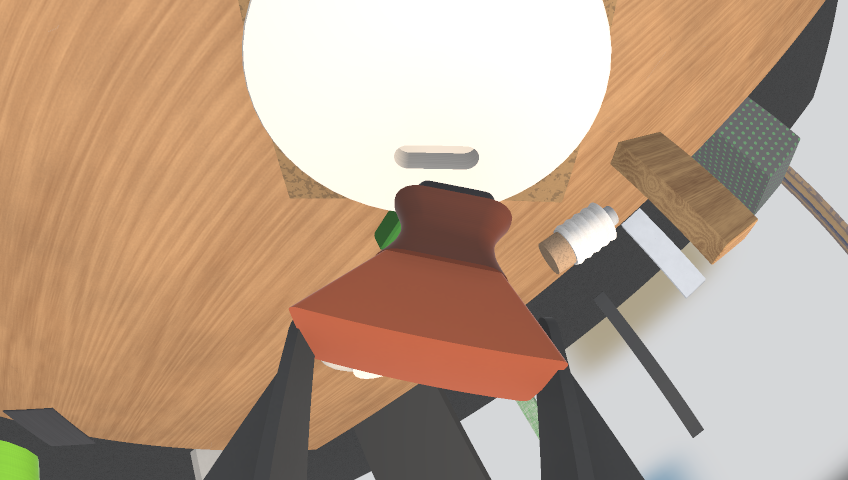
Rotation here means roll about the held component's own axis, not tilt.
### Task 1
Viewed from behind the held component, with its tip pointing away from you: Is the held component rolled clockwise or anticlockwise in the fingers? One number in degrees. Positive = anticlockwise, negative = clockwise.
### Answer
-5

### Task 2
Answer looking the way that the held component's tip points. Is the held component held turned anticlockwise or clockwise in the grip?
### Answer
clockwise
